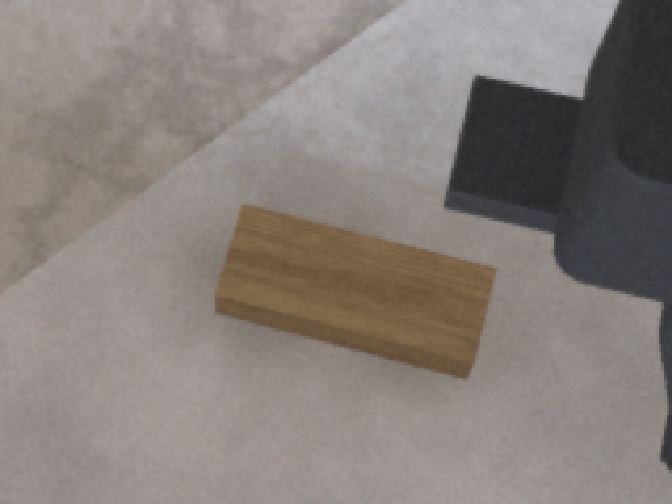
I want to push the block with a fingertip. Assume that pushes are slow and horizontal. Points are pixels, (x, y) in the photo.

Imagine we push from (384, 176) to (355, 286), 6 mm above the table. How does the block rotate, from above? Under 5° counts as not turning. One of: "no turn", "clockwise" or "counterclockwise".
no turn
